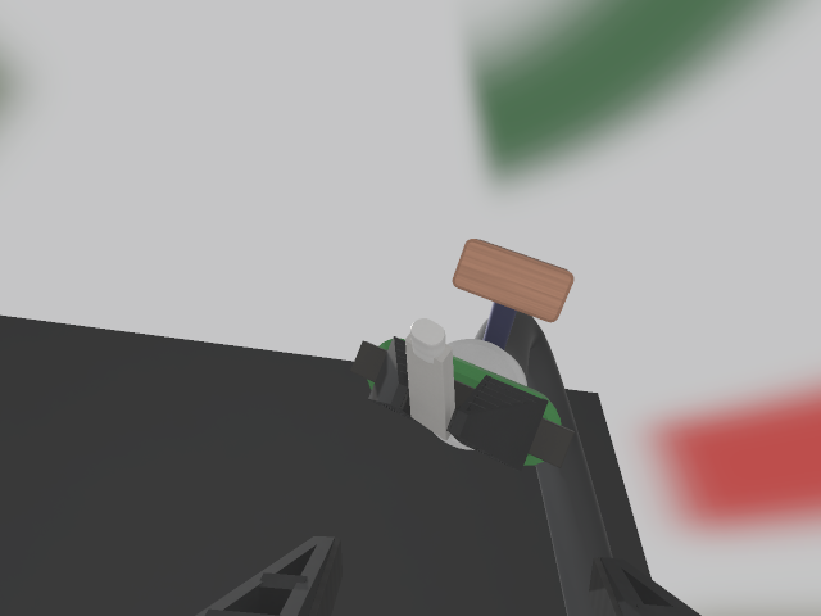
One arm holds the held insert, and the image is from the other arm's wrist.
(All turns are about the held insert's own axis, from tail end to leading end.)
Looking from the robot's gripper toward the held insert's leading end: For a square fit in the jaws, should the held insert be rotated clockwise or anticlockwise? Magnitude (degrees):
clockwise, 9°
